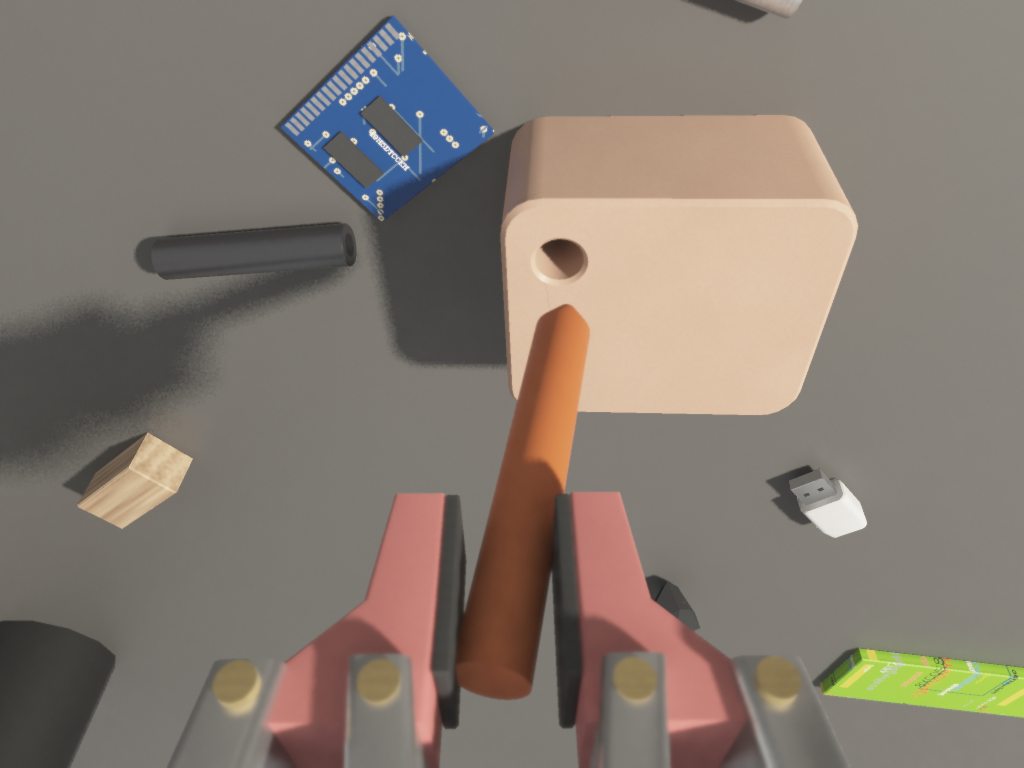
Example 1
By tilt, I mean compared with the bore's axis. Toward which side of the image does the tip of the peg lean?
Right
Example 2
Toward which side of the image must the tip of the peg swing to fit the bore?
Left
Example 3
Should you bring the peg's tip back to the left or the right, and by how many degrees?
The left, 7°
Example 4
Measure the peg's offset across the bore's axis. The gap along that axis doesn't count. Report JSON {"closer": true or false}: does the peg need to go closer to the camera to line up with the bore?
{"closer": false}
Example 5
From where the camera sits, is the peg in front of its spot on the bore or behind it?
in front
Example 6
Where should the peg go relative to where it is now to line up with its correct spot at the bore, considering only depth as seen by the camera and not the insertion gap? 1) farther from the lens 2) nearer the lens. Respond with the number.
1
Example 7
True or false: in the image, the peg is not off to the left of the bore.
True
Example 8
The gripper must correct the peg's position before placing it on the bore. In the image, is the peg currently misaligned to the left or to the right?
To the right
